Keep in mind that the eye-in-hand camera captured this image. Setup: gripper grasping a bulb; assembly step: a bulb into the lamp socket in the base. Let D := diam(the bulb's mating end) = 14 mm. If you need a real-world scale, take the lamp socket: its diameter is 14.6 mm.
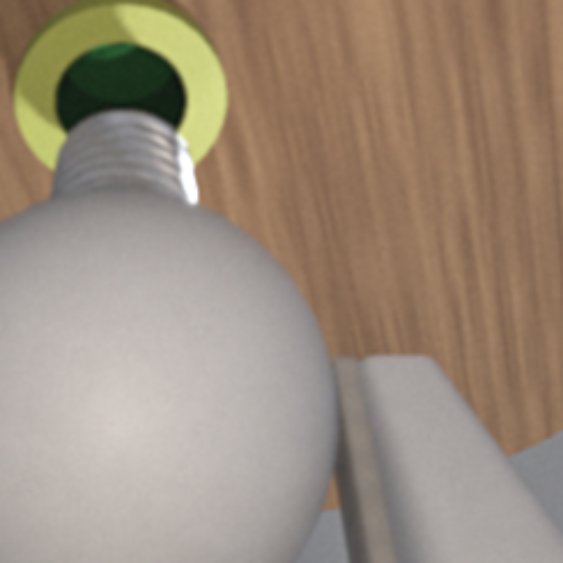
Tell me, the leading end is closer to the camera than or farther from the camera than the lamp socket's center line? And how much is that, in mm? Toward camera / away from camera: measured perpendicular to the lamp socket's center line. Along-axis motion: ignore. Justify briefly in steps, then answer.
Leading end at (123, 168), lamp socket at (121, 103)
Gap along the axis ≈ 9.3 mm
Pushed straight in, it lands at (122, 123)
Its miss has a component of 20.0 px farther from the camera
Scale that way ≈ 8.06 px/mm
Offset = 20.0 / 8.06 = 2.5 mm
Answer: 2.5 mm farther
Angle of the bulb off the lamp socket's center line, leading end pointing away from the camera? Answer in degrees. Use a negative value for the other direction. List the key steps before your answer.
Leading end at (123, 168)
30 mm back along its center line: (116, 389)
If it were straight, that would be at (128, 394)
The difference has a component of 5.1 px closer to the camera
At about 10.34 px/mm, that's 5.1 / 10.34 = 0.5 mm
Its rear end leans asin(0.5 / 30) = 1° that way, so its leading end points farther from the camera
Answer: 1
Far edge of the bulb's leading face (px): (124, 223)
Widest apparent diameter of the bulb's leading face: 133 px
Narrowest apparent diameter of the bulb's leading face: 114 px
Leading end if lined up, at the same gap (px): (122, 147)
